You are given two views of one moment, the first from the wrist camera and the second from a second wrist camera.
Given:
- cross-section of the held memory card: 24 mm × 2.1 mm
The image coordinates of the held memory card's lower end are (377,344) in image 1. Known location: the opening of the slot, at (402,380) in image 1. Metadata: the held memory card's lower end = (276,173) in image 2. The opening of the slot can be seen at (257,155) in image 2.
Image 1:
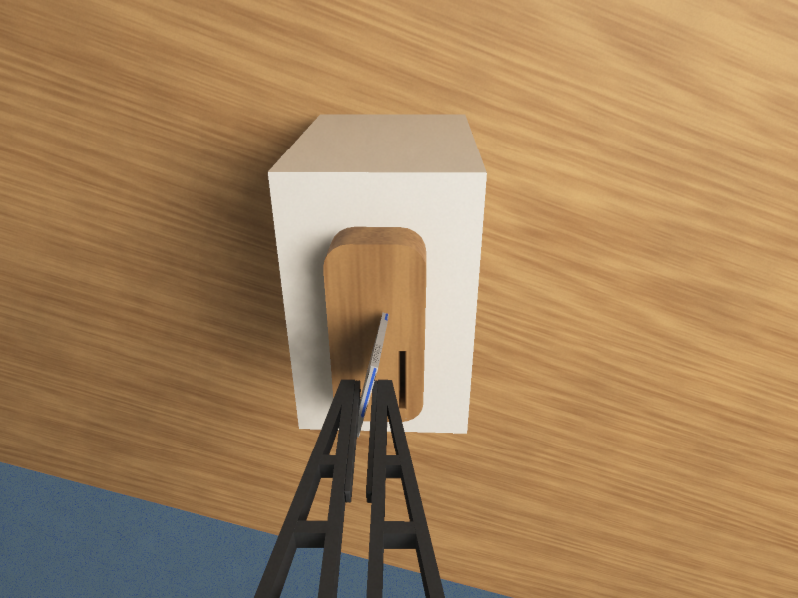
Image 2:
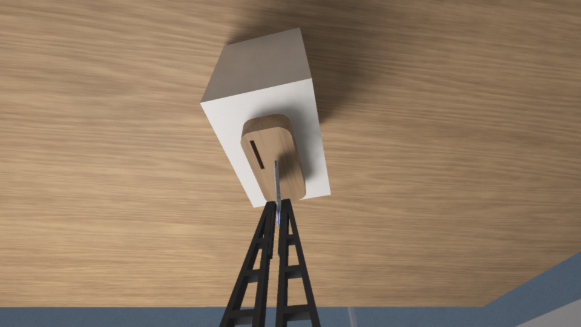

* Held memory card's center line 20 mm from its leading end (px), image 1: (369,378)
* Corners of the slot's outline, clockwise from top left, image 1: (398,351), (405,351), (405,408), (398,408)
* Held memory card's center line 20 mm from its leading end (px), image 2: (277,197)
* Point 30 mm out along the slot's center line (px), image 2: (254,191)
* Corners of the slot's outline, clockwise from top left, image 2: (249,141), (253,140), (264,168), (261,169)
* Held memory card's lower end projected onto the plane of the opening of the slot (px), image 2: (276,170)
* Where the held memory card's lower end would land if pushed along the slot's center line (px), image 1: (377,341)

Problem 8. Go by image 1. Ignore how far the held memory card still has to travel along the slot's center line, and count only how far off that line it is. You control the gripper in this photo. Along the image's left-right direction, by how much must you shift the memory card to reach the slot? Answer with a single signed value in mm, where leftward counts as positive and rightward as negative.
-9 mm

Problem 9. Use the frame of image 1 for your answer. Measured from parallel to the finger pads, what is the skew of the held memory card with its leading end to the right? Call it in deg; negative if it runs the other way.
+4

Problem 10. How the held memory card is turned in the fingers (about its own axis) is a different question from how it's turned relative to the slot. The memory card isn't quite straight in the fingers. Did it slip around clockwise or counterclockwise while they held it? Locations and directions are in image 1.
It slipped around clockwise, 14 degrees.

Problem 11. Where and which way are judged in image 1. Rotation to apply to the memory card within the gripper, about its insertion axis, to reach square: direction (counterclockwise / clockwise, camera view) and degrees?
counterclockwise, 14°

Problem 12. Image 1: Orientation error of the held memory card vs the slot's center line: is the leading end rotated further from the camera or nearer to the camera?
Further

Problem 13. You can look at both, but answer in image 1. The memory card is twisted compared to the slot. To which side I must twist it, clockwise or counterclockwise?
Counterclockwise

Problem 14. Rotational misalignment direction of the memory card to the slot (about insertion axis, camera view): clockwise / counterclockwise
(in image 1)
clockwise

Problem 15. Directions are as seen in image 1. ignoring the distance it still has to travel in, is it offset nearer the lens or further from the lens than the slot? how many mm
nearer the lens, 15 mm

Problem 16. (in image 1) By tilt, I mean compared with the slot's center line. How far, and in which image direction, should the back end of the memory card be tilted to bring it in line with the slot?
2° to the right

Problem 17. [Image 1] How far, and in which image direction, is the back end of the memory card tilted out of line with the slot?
2° to the left

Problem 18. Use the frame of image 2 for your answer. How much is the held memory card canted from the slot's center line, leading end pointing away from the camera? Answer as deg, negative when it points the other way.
-3
